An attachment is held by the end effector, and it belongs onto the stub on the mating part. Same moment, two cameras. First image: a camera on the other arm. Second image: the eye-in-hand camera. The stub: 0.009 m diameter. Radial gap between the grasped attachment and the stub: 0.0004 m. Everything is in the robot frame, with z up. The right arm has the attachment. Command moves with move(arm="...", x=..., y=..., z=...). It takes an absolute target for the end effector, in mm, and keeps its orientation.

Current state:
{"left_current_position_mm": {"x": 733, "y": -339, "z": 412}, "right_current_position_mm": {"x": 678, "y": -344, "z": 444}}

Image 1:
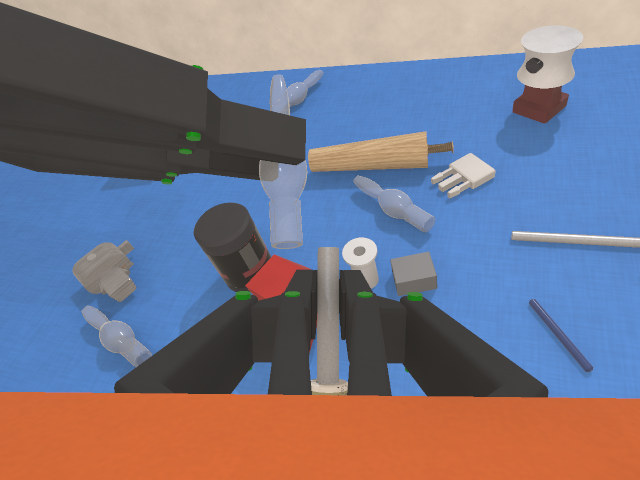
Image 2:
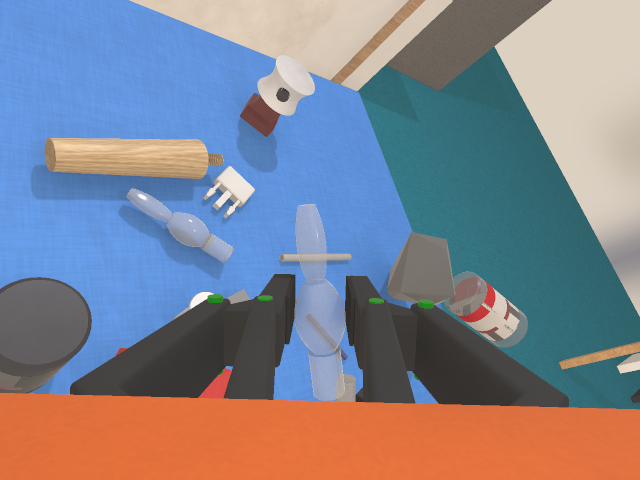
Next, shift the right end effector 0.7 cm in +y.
move(arm="right", x=678, y=-337, z=444)
